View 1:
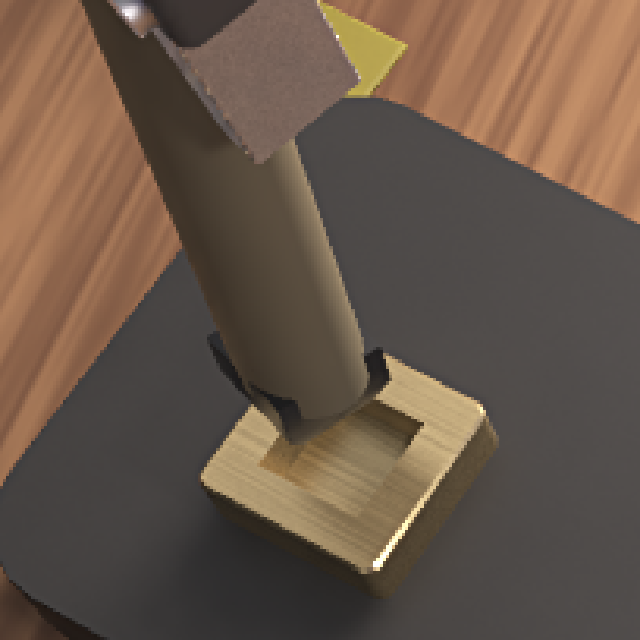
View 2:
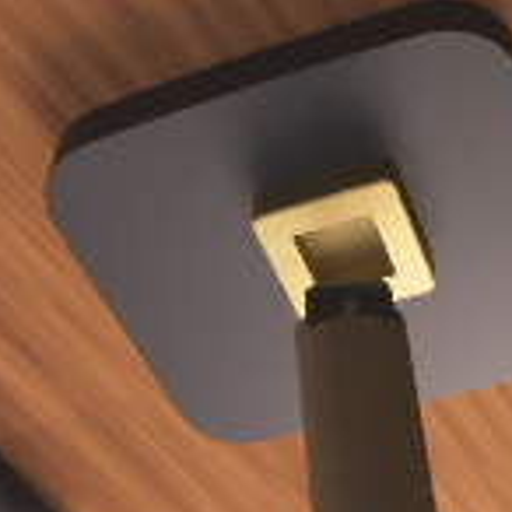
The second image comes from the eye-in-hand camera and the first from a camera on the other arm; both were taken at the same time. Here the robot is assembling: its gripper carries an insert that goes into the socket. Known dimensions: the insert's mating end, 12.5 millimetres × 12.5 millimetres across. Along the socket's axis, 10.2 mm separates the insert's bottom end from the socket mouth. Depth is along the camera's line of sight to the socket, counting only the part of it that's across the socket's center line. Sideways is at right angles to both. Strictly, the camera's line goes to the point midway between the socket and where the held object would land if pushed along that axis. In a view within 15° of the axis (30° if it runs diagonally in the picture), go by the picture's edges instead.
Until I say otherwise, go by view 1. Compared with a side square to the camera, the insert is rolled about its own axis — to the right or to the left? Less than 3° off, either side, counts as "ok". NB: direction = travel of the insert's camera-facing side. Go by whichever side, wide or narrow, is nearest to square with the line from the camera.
right

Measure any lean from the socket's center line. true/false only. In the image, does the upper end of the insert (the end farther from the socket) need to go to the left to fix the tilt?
true

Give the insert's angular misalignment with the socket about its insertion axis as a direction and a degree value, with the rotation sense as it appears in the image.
clockwise 18.0 deg

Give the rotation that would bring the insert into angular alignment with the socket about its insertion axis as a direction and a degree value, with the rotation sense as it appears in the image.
anticlockwise 18.0 deg

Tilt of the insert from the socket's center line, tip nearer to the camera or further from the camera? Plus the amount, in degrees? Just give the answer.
6.4° nearer

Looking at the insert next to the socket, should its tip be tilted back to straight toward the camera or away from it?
Its tip should be tilted back away from the camera.
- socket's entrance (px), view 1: (341, 444)
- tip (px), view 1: (314, 396)
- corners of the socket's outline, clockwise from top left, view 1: (325, 372), (424, 423), (357, 517), (257, 464)
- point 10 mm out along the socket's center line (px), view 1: (315, 397)
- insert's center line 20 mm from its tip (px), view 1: (265, 267)
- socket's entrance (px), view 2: (345, 255)
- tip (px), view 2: (346, 298)
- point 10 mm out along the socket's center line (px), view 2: (345, 297)
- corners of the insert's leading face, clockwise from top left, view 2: (315, 281), (375, 276), (375, 315), (317, 320)
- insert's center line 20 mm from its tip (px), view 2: (360, 405)
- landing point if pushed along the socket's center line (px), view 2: (345, 256)
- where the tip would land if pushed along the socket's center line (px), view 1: (341, 443)
